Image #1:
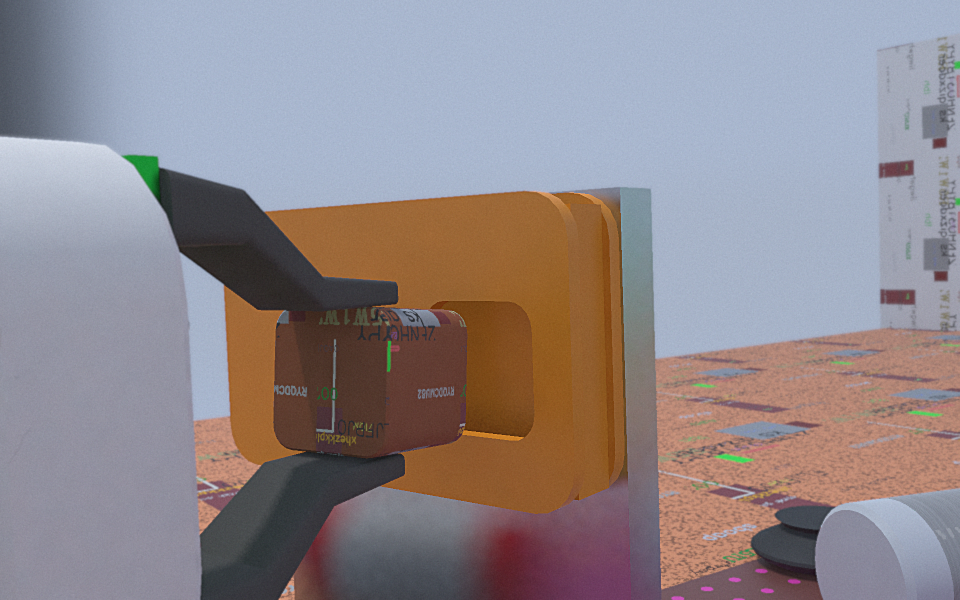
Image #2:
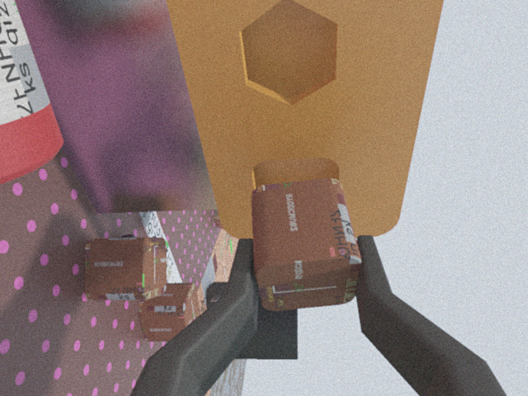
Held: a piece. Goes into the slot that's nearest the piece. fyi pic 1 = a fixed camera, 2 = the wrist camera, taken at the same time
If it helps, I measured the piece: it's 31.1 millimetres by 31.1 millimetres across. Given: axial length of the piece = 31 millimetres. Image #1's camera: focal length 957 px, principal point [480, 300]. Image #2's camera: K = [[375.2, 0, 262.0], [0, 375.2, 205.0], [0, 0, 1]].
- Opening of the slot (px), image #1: [477, 369]
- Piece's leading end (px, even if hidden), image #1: [411, 374]
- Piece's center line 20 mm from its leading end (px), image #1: [359, 378]
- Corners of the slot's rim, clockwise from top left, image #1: [423, 300], [530, 301], [535, 443], [428, 430]
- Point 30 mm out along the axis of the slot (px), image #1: [393, 385]
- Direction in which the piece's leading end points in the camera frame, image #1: [0.51, 0.03, 0.86]
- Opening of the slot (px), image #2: [296, 193]
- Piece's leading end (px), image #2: [297, 210]
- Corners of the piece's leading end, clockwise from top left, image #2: [250, 186], [341, 176], [336, 230], [260, 238]
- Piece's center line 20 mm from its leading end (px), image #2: [303, 257]
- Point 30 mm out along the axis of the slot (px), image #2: [297, 249]
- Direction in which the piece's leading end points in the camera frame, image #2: [-0.05, -0.76, 0.64]
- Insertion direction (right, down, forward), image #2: [0.06, -0.68, 0.74]
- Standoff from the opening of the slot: 17 mm
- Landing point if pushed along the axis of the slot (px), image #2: [296, 180]
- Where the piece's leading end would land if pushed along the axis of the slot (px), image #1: [457, 366]
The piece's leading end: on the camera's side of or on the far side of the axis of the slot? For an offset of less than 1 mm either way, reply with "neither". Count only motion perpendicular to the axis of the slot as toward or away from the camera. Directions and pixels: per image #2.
Camera's side
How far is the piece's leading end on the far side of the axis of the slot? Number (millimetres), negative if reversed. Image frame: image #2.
-6
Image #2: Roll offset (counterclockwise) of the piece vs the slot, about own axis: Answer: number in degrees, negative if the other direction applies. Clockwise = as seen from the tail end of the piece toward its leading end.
0
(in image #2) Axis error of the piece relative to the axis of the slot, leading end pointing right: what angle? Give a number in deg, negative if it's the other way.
-6
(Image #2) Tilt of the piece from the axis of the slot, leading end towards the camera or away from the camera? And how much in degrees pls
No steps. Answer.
Towards, 8°
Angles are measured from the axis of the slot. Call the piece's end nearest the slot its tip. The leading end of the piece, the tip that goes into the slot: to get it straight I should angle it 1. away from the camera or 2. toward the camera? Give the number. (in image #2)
1
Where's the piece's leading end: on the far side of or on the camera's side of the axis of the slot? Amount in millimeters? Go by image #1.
Far side, 6 mm
